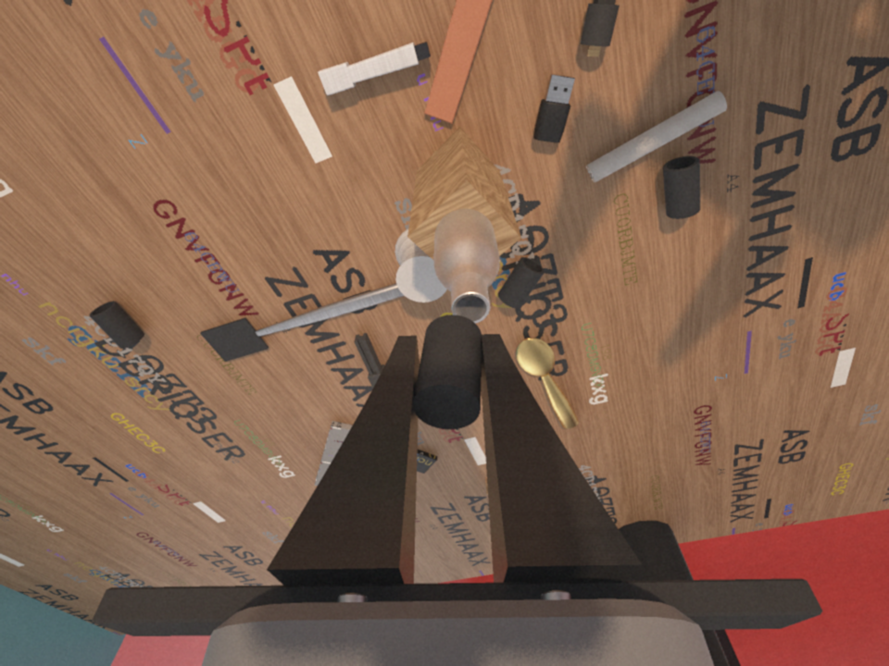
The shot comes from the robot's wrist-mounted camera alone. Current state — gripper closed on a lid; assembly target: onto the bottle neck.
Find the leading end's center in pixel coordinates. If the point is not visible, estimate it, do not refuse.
x=453, y=336
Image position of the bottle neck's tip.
x=470, y=309
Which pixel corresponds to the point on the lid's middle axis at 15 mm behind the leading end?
x=450, y=369
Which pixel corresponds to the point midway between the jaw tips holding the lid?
x=449, y=349
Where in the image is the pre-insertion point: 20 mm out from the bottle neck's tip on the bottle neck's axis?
x=474, y=347
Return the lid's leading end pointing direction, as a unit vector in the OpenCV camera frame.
[0.08, -0.64, 0.76]
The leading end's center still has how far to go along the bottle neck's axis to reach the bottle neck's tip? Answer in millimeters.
8.8 mm
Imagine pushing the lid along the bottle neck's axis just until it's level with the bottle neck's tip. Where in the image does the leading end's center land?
x=453, y=320
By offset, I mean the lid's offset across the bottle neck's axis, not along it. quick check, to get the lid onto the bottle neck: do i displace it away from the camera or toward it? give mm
toward the camera, 4.2 mm
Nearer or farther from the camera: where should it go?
nearer
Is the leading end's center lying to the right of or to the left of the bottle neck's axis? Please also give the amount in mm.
6.1 mm left
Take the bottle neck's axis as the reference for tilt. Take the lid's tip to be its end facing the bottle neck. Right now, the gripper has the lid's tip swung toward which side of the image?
Right
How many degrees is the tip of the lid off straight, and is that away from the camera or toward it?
1.5°, toward the camera
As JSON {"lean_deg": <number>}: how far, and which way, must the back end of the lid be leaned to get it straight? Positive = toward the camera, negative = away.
{"lean_deg": 1.5}
